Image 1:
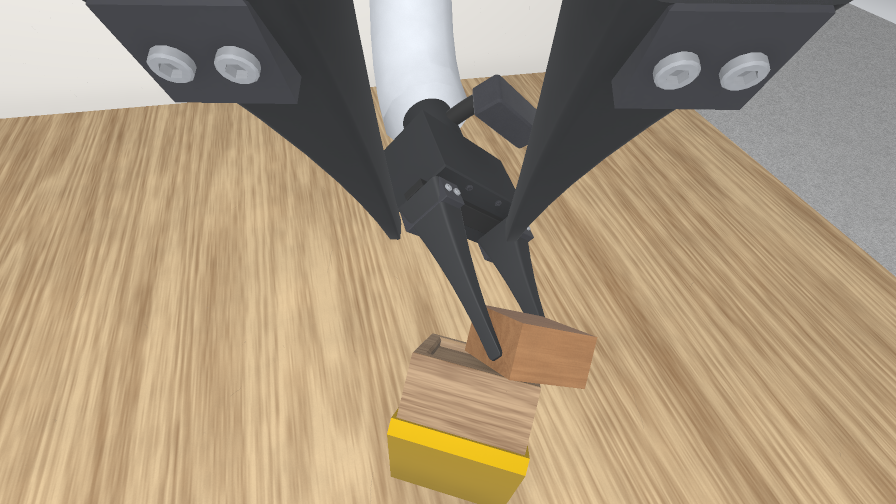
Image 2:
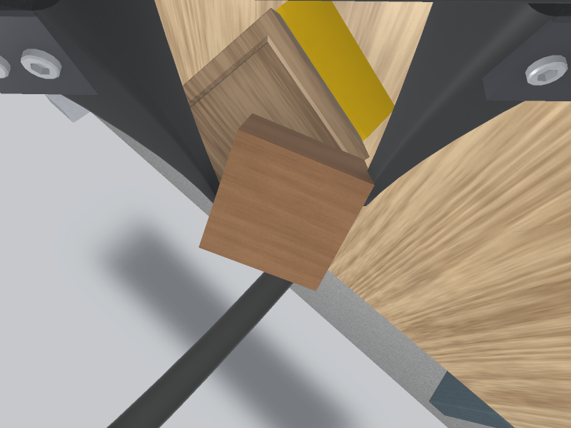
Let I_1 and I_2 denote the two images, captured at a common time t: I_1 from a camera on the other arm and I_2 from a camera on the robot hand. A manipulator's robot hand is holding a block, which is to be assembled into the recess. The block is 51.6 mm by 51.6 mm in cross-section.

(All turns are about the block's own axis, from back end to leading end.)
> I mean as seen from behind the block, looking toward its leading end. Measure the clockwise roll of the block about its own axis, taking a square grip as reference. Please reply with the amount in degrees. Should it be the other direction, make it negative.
21

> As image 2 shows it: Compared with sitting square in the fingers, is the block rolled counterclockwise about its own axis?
No

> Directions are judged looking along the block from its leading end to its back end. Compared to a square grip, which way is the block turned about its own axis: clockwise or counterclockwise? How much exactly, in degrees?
21 degrees counterclockwise

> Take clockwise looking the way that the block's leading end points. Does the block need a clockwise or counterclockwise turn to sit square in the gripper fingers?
Counterclockwise
